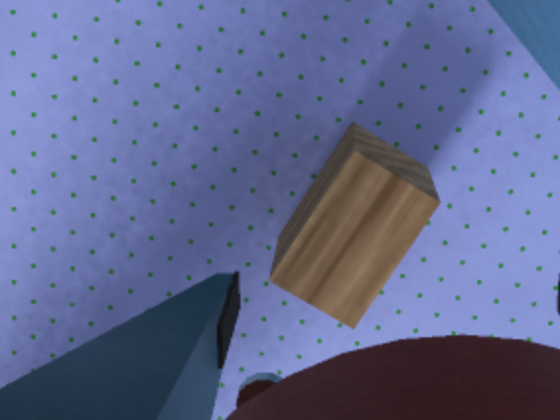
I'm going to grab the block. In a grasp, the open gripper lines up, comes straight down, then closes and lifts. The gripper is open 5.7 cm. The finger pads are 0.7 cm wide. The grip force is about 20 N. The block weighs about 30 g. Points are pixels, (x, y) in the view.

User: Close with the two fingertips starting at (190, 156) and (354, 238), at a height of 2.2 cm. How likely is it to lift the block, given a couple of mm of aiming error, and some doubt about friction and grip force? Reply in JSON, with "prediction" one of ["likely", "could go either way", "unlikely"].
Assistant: {"prediction": "unlikely"}
